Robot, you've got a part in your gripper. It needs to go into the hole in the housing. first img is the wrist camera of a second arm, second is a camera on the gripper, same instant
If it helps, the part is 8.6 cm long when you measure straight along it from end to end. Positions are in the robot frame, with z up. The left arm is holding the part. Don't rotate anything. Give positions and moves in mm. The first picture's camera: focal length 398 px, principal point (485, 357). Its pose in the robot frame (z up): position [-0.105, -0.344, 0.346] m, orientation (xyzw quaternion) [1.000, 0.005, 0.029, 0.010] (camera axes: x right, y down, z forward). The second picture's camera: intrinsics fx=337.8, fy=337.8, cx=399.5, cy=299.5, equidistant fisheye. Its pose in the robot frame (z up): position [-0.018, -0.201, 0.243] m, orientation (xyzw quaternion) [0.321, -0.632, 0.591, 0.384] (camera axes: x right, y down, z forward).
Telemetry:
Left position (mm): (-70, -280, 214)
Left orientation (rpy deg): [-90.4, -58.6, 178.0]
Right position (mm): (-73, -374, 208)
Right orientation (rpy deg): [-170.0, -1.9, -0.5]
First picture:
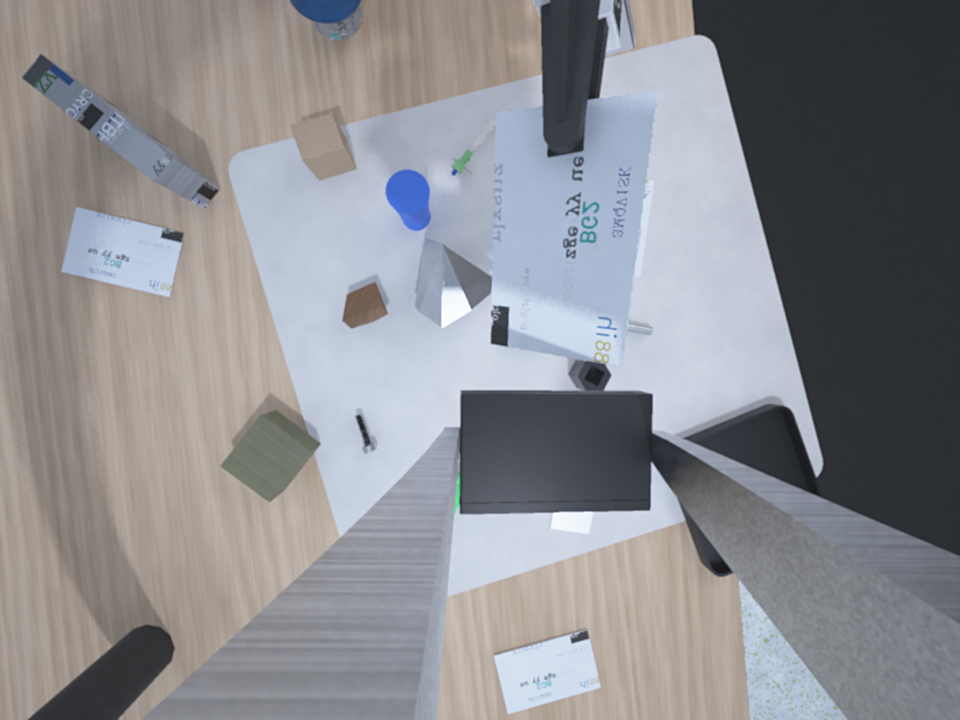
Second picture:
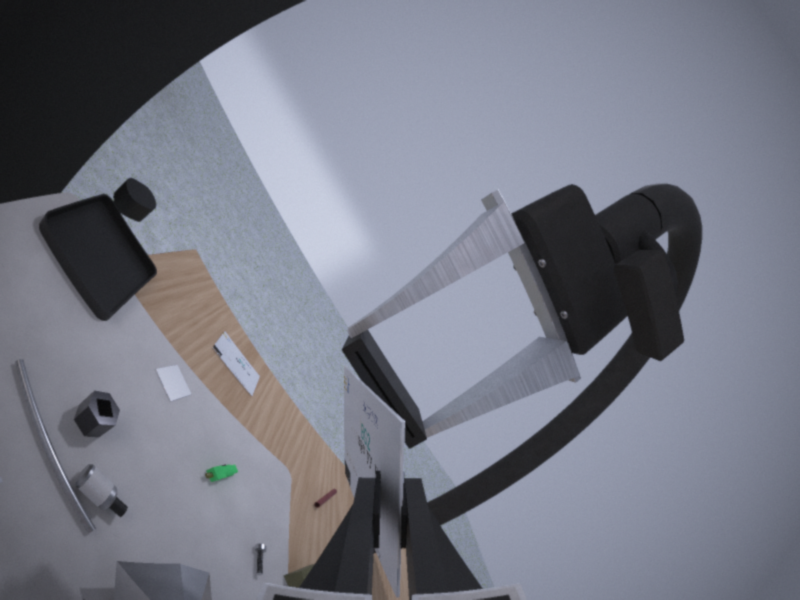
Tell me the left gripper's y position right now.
-280
